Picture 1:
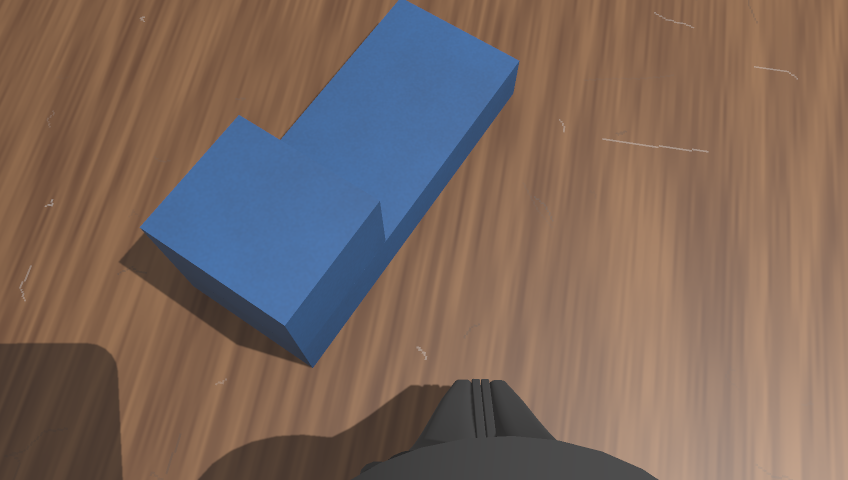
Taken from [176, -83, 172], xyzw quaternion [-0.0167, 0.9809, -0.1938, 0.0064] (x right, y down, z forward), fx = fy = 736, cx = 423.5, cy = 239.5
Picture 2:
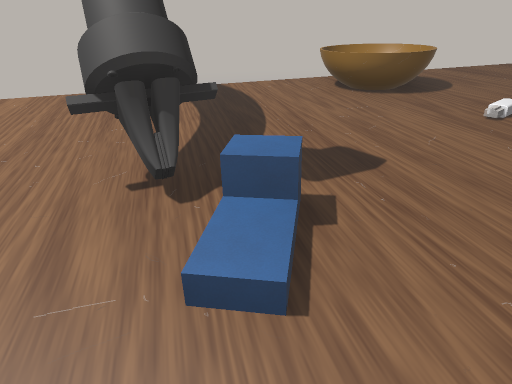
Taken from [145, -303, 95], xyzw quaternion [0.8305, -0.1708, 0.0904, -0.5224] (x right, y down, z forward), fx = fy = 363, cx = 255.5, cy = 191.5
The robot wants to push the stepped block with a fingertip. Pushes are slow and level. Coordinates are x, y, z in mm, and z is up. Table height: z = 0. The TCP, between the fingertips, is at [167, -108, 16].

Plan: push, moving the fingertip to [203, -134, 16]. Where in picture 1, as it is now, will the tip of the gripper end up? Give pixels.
[317, 288]

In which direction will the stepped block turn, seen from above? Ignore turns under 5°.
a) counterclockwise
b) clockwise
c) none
b

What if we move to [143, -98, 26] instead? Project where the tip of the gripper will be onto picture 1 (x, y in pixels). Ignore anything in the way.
[607, 461]
